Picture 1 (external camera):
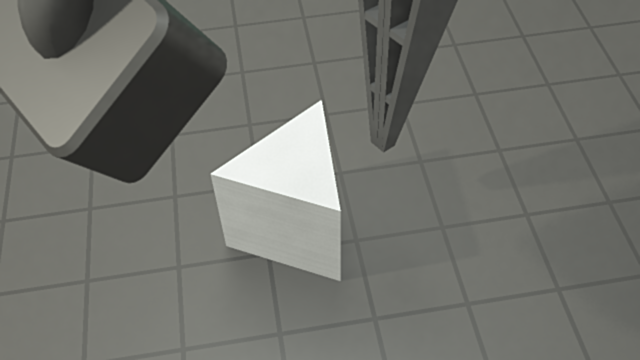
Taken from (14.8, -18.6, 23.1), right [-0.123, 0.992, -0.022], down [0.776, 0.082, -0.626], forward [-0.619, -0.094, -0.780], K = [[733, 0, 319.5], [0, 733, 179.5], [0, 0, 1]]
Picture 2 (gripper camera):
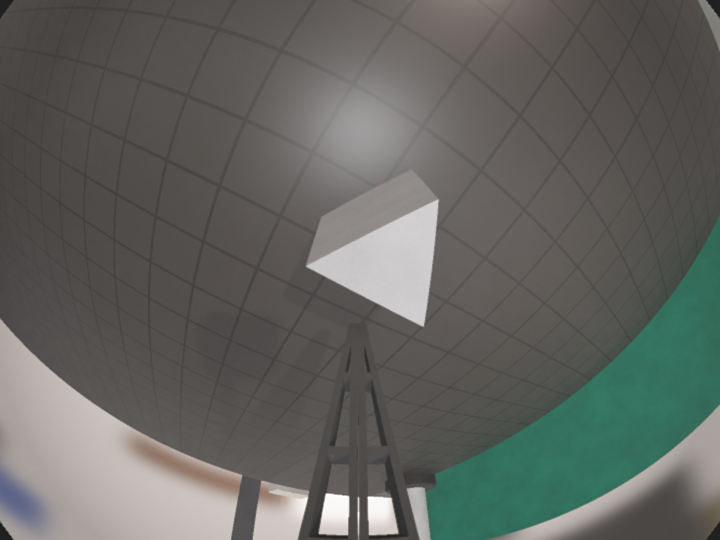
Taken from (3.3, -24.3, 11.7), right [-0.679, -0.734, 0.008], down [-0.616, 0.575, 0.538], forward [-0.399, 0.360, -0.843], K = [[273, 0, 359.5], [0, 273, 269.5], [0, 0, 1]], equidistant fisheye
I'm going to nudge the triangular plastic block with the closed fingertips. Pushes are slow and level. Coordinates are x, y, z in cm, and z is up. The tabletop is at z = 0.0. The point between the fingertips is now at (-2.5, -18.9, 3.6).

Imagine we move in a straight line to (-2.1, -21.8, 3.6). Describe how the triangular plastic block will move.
It slides, and turns counterclockwise by about 25° (seen from above).

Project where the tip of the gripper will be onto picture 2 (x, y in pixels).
(406, 282)
